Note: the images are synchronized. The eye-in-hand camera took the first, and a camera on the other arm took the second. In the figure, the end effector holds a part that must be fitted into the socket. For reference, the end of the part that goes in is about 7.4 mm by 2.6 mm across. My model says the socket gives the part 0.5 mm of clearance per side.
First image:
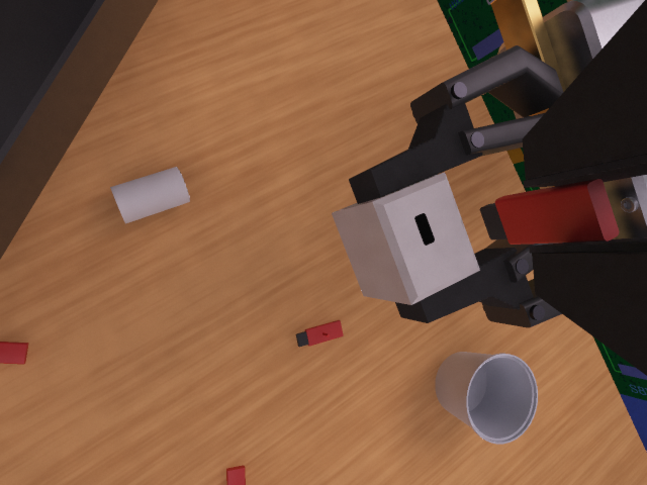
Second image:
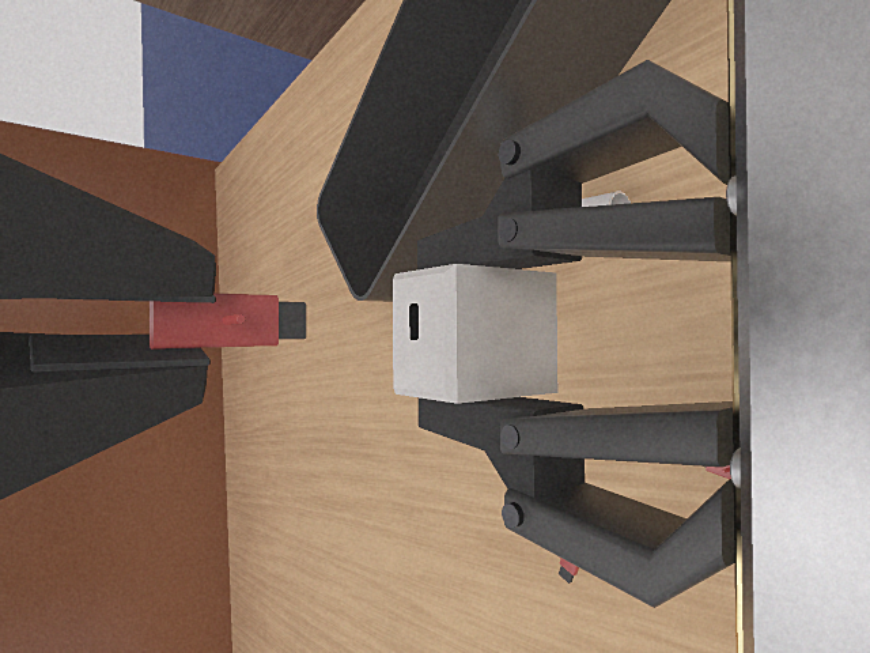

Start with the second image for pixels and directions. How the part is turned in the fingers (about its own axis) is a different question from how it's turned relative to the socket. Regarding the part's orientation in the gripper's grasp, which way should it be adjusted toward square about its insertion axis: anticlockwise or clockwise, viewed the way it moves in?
Clockwise
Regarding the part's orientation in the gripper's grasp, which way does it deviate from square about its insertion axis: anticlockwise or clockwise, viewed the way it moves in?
Anticlockwise
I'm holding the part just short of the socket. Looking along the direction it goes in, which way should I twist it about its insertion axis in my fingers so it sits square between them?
Clockwise
